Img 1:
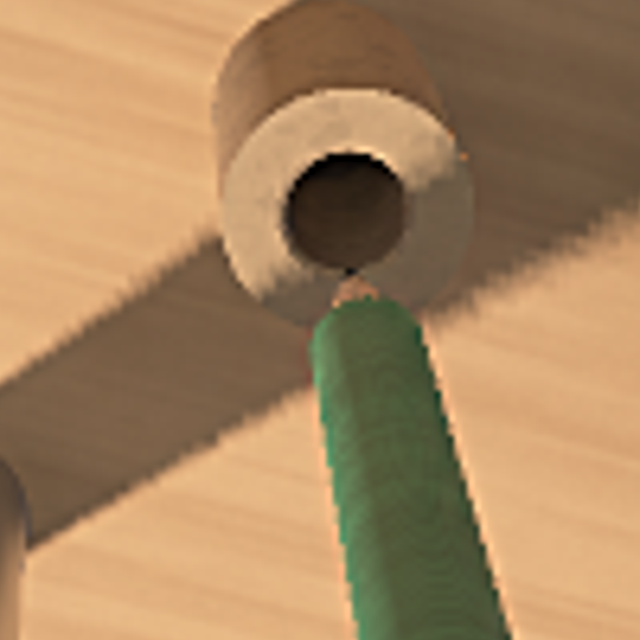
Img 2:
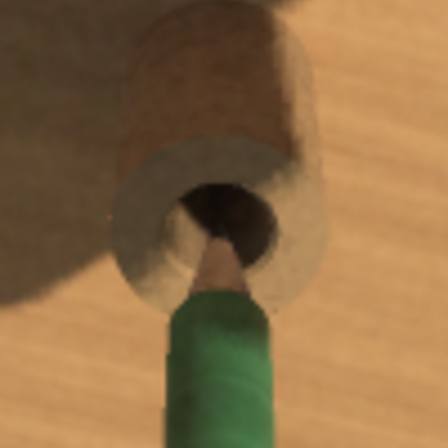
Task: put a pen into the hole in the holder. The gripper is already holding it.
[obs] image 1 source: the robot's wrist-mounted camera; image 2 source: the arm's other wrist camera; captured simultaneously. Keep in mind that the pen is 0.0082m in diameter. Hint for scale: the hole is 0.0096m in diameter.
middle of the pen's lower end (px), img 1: [350, 274]
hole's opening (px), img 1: [347, 214]
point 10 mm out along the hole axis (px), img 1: [356, 253]
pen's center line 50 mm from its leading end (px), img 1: [410, 539]
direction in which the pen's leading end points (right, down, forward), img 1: [0.00, -0.44, 0.90]
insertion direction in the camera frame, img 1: [0.00, -0.44, 0.90]
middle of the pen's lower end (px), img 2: [219, 226]
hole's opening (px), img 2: [219, 233]
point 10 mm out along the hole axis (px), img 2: [219, 290]
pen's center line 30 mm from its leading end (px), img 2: [219, 424]
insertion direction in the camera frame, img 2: [-0.01, -0.42, 0.91]
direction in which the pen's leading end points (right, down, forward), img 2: [-0.01, -0.42, 0.91]
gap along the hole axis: 4.7 mm
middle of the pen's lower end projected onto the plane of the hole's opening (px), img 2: [218, 200]
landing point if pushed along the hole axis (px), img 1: [346, 255]
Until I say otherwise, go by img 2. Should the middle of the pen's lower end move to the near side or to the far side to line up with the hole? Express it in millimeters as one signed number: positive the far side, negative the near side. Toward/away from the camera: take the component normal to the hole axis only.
+3.3
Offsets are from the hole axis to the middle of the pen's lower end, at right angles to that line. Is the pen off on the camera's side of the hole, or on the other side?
the camera's side
